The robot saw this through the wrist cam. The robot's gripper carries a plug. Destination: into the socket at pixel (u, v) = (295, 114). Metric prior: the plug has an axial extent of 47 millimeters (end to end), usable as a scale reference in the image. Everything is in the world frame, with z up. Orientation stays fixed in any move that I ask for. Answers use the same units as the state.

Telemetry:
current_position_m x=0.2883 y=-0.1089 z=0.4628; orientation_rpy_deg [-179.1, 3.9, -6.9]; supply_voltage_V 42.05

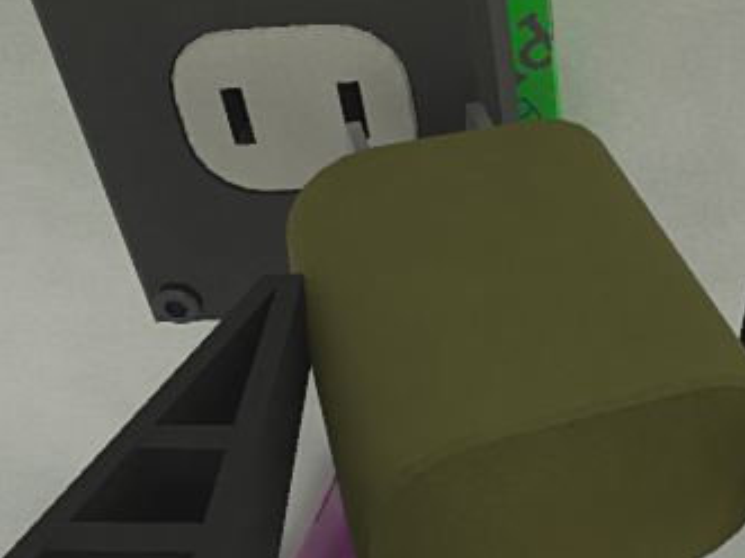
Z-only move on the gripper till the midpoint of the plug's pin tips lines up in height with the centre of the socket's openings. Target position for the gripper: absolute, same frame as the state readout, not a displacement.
x=0.2883 y=-0.1089 z=0.4601
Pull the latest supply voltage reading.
42.05 V
